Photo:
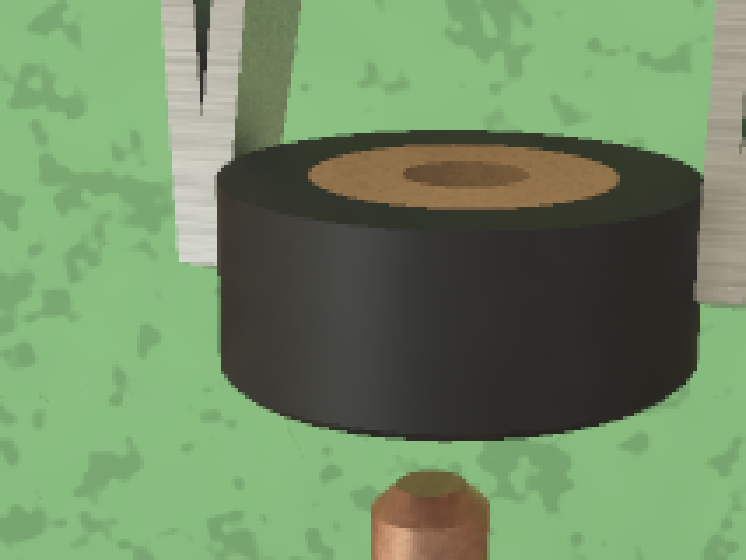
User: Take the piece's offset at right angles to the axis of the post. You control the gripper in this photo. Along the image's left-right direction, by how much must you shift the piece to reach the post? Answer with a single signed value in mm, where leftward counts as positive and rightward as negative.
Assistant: +3 mm
